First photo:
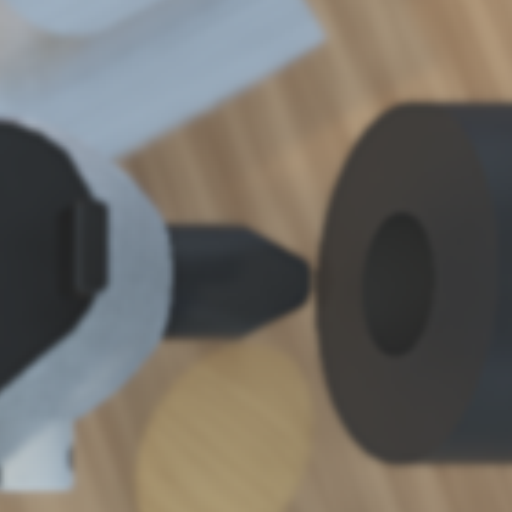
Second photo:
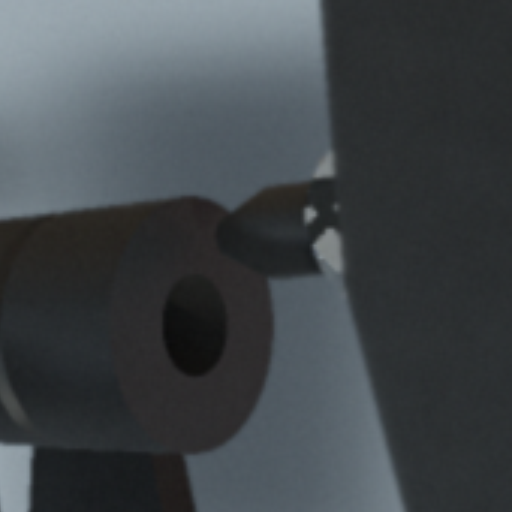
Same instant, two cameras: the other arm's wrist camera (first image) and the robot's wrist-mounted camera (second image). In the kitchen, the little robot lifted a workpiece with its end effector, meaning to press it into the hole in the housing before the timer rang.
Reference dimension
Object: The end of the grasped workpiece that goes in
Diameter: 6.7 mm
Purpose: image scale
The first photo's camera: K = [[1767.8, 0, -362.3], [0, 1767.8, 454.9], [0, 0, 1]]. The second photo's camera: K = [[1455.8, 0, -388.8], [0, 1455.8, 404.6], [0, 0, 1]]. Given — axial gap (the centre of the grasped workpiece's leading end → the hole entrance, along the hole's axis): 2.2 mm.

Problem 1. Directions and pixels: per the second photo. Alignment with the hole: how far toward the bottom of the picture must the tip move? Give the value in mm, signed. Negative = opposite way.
6.2
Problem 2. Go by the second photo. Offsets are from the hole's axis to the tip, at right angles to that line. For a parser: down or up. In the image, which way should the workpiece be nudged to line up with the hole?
down
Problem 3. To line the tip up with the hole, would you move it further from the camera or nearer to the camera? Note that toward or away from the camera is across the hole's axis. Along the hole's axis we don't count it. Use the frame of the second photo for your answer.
Nearer
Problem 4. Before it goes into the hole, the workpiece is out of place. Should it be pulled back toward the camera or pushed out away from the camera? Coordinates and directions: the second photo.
Pulled back
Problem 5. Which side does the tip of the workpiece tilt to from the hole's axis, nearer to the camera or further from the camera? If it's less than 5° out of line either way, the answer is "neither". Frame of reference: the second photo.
neither
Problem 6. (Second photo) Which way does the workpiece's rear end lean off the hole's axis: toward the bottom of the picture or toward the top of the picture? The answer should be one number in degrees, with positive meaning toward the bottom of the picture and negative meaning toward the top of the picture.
0
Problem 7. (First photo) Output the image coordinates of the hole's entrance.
(396, 284)
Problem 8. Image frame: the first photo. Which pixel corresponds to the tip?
(300, 283)
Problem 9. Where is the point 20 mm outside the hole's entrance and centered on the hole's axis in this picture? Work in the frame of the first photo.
(18, 282)
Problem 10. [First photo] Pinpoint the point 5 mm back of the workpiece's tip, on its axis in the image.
(213, 282)
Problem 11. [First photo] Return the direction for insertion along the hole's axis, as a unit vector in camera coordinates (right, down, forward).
[1.00, 0.00, 0.07]
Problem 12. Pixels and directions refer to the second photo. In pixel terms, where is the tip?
(228, 236)
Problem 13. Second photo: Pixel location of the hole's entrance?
(195, 325)
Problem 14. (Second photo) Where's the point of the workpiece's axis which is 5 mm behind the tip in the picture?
(292, 230)
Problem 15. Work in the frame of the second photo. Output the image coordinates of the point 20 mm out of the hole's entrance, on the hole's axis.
(479, 315)
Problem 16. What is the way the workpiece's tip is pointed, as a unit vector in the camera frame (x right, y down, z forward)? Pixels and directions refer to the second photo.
[-0.53, -0.02, 0.85]
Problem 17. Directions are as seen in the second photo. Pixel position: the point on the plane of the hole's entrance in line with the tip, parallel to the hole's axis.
(201, 239)
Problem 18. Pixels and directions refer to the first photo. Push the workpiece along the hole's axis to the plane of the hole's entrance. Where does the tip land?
(339, 283)
